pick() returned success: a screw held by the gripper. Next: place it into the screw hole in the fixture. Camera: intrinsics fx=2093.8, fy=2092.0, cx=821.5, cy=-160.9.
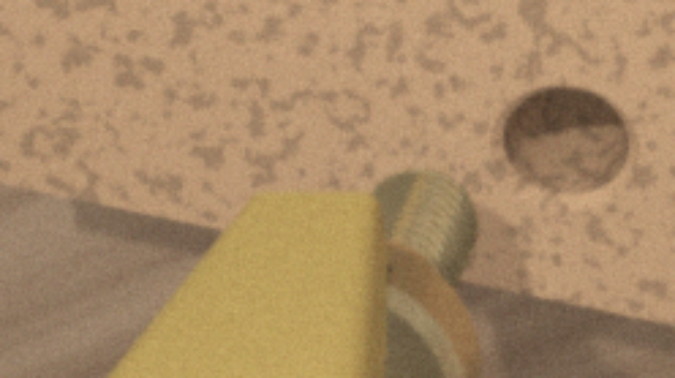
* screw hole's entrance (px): [564, 148]
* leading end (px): [421, 221]
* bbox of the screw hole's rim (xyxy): [501, 95, 627, 200]
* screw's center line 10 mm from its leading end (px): [395, 270]
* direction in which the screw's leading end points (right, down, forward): [0.01, -0.20, 0.98]
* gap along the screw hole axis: 11.0 mm
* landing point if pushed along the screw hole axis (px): [443, 147]

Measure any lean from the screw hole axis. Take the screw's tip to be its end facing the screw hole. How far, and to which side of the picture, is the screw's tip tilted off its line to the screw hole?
4° to the right

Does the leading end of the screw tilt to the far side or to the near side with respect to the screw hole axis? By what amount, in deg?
far side, 13°

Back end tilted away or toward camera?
toward
